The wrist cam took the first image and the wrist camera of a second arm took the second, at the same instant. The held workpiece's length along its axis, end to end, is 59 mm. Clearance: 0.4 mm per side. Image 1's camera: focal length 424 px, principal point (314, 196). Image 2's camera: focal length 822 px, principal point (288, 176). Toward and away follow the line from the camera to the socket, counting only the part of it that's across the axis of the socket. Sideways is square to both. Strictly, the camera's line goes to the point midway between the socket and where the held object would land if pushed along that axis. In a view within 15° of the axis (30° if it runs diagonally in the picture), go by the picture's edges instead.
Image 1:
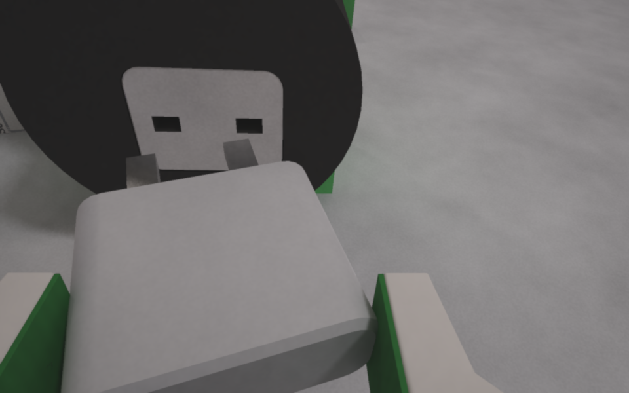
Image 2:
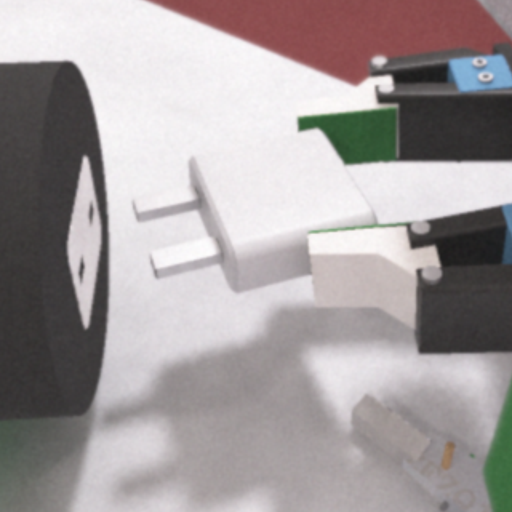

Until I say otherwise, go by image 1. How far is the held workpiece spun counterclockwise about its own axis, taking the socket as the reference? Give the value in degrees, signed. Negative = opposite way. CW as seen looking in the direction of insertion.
1.2
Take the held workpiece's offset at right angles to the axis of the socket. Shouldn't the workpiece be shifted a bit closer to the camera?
No
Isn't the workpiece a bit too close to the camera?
Yes
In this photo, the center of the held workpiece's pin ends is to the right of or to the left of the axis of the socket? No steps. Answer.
left
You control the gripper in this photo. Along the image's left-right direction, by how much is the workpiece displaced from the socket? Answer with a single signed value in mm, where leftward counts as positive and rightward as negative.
+2.5 mm
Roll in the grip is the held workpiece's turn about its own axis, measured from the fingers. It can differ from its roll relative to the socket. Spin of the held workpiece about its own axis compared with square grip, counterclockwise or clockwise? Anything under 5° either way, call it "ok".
ok
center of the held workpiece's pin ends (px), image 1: (190, 153)
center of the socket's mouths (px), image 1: (208, 125)
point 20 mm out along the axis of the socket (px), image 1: (197, 172)
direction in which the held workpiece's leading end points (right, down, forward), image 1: [-0.32, -0.66, 0.68]
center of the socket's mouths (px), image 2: (86, 240)
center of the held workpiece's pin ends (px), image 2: (142, 237)
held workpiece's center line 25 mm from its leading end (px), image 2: (233, 216)
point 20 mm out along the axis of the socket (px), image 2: (161, 236)
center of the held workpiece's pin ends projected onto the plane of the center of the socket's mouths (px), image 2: (84, 240)
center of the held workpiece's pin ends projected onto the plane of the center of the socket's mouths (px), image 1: (200, 118)
